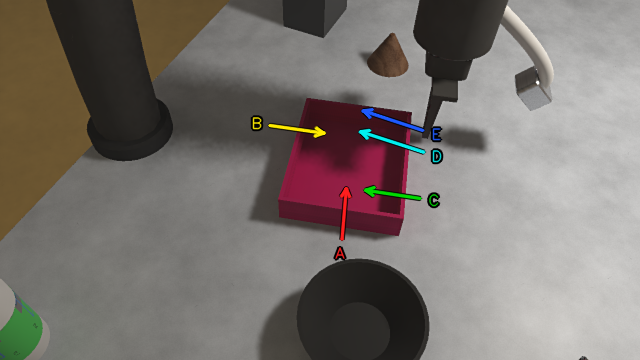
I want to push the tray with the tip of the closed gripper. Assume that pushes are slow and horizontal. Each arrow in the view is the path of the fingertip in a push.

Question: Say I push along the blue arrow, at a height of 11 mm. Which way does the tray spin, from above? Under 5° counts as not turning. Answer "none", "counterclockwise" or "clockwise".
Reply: counterclockwise
